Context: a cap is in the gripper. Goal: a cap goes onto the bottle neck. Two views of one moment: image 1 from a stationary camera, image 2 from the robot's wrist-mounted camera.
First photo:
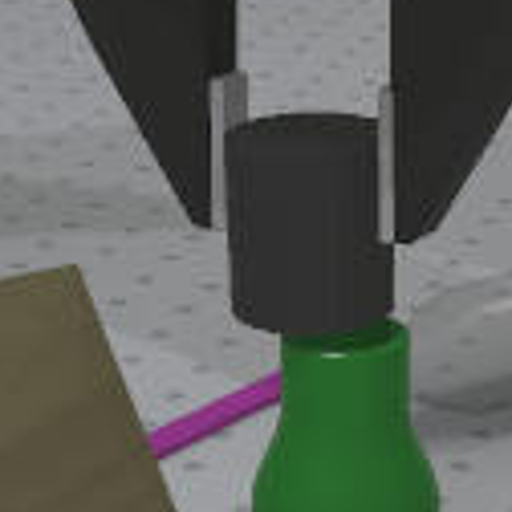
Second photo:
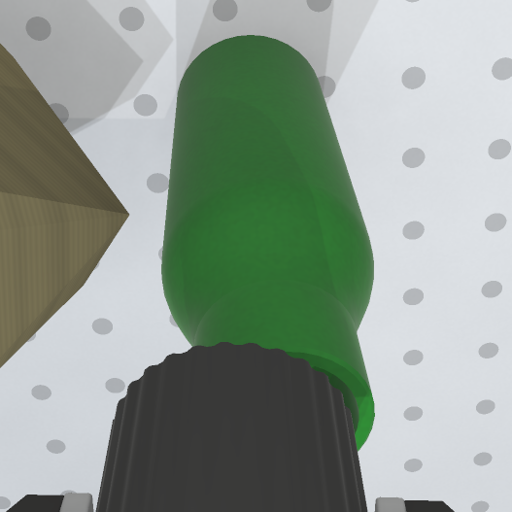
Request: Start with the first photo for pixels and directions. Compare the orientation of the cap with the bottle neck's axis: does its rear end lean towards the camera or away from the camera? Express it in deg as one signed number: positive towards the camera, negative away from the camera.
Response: -1
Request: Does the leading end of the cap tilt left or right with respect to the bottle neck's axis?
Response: Right
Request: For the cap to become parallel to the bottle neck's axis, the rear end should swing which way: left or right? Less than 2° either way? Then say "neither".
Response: neither
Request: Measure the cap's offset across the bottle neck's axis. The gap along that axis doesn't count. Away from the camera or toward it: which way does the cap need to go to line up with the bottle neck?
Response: toward
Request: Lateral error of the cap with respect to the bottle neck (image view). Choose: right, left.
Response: Left
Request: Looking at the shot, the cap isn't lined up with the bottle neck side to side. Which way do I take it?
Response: Right
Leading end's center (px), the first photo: (312,307)
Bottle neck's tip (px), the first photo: (344,331)
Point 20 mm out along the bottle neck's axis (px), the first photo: (344,199)
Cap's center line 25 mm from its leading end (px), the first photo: (306,141)
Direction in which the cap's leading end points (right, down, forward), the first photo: [0.07, 0.95, 0.30]
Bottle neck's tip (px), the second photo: (283,420)
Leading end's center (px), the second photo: (232,437)
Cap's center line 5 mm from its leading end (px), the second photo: (232,478)
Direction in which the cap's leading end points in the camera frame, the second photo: [0.01, -0.45, 0.89]
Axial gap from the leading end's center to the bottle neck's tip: 2.7 mm
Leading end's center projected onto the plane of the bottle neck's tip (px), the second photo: (232,416)
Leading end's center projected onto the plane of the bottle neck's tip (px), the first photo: (313,324)
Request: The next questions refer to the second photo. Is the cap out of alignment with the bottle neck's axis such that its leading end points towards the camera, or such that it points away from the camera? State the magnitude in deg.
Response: 0°
